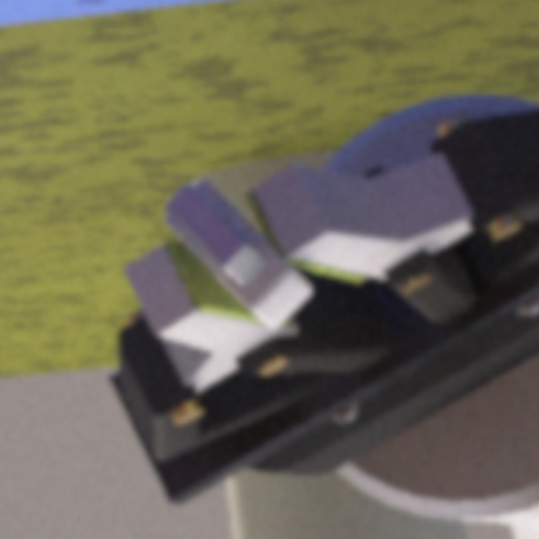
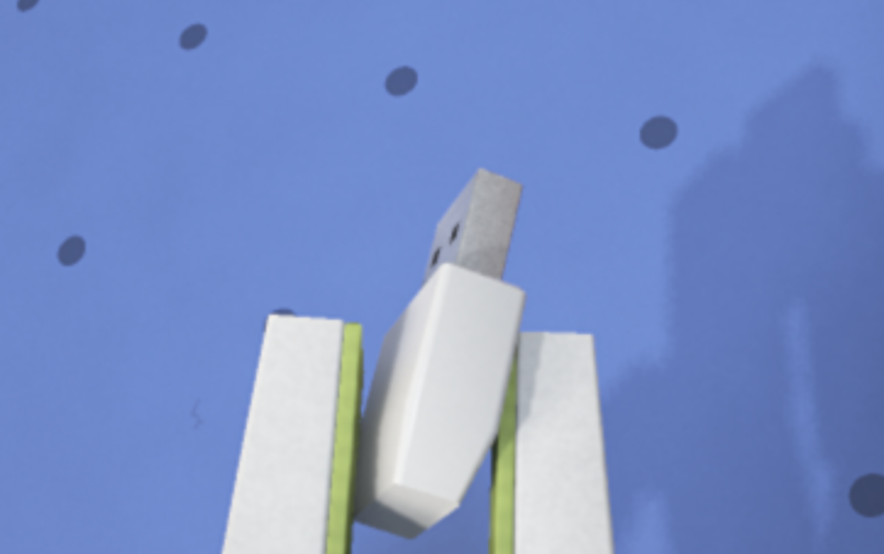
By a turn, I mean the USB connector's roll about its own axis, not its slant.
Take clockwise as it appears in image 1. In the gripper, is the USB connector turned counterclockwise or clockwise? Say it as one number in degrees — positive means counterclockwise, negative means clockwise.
+17

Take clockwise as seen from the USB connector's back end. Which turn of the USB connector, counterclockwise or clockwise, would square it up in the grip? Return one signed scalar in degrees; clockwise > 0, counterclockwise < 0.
-17

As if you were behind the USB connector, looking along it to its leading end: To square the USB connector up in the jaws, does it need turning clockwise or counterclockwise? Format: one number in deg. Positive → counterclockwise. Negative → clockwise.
+17
